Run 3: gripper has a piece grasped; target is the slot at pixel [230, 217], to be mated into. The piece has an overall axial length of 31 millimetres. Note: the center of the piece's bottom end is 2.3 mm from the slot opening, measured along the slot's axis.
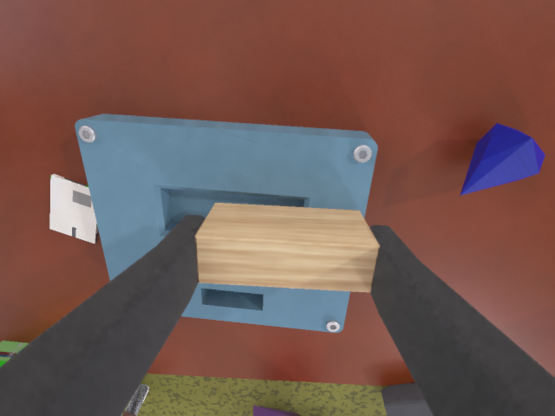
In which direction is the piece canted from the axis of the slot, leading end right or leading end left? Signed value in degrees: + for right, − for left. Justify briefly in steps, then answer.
Leading end at x=286, y=225
30 mm back along its center line: x=285, y=263
If it were straight, that would be at x=280, y=267
The difference has a component of 3.6 px right
At about 2.97 px/mm, that's 3.6 / 2.97 = 1.2 mm
Its tail end leans asin(1.2 / 30) = 2° that way, so its leading end points left
Answer: -2
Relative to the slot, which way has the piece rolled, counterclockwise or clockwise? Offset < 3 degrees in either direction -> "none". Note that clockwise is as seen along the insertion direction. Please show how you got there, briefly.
Across its leading end, its midline runs from x=217, y=221 to x=354, y=229
Matched to the slot, that would run from x=217, y=221 to x=354, y=229
So it's rolled about 0°
Answer: none
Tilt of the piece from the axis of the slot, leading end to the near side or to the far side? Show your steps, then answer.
Leading end at x=286, y=225
30 mm back along its center line: x=285, y=263
If it were straight, that would be at x=280, y=267
The difference has a component of 5.3 px to the near side
At about 2.47 px/mm, that's 5.3 / 2.47 = 2.1 mm
Its tail end leans asin(2.1 / 30) = 4° that way, so its leading end points to the far side
Answer: far side
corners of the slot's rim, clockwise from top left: x=158, y=189, x=304, y=201, x=300, y=244, x=163, y=232
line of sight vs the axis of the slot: 30 degrees
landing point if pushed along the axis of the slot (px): x=286, y=223
